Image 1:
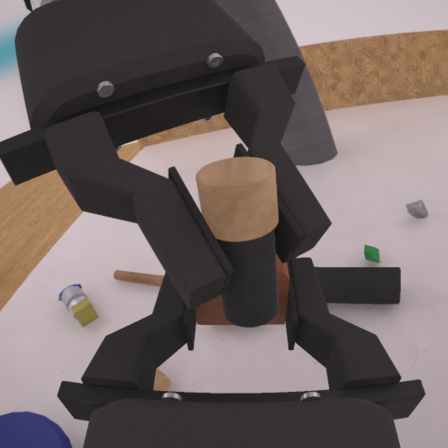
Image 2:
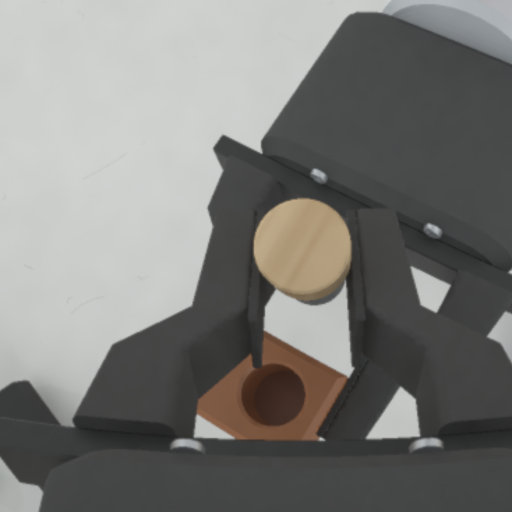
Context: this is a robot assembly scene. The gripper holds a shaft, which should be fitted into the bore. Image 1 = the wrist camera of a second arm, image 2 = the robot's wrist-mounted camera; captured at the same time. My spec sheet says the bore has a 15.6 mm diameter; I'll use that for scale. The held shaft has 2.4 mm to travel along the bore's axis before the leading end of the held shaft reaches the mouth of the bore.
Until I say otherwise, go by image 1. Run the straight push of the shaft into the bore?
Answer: No. Swing the shaft's back end 6 degrees right and 5 degrees towards the camera, pivoting on its tip. Shift the shaft 6 mm left and 31 mm away from the camera. Then slide it straight in.
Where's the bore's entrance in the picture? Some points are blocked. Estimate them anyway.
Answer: [232, 251]
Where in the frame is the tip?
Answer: [251, 311]
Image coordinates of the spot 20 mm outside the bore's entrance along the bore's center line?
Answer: [232, 201]
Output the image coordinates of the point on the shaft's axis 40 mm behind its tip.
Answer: [235, 176]
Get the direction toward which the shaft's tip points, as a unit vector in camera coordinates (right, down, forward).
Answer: [0.10, 0.89, 0.45]
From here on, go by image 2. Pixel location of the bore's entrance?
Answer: [272, 394]
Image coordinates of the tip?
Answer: [315, 275]
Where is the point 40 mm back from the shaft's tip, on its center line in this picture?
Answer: [302, 247]
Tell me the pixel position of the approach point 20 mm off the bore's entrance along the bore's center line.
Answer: [256, 387]
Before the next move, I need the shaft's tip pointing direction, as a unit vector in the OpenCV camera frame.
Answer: [0.06, 0.37, 0.93]
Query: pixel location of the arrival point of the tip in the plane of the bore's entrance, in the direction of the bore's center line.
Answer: [315, 277]
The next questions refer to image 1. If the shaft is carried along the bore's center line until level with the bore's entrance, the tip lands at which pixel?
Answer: [251, 317]
